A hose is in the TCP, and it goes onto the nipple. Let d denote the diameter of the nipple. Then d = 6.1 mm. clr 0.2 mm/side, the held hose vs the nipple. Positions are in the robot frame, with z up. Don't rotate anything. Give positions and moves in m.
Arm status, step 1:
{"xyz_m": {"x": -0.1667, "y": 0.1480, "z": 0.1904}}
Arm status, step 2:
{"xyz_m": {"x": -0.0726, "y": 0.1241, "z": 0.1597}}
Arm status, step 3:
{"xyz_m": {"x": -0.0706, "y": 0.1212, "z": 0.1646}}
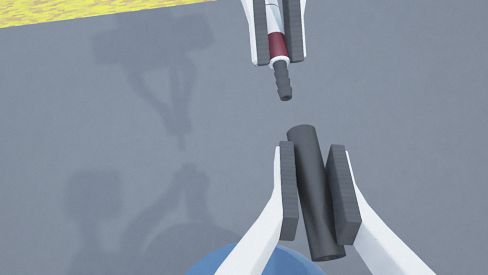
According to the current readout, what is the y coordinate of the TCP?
0.1212
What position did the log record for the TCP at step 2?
{"x": -0.0726, "y": 0.1241, "z": 0.1597}
